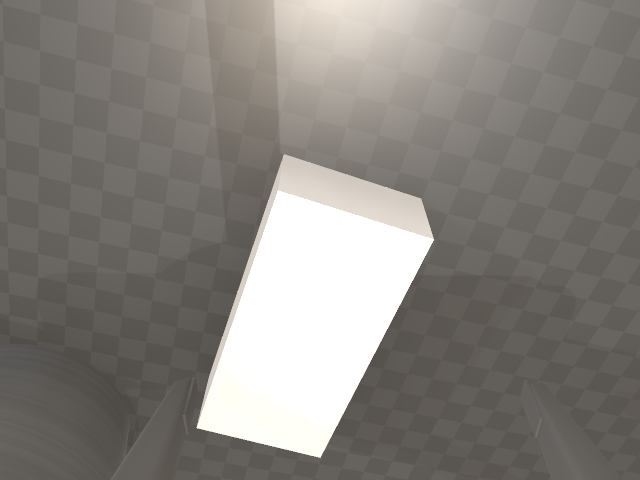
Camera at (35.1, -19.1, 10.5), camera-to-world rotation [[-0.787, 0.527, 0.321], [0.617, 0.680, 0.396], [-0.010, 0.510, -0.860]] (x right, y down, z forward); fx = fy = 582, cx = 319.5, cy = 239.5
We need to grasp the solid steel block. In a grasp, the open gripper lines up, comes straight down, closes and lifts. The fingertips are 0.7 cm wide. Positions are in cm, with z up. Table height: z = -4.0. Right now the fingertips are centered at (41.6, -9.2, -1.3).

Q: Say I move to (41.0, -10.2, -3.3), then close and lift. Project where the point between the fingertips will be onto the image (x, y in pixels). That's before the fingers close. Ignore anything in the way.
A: (352, 309)

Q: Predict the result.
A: It's held firmly, and lifts cleanly.
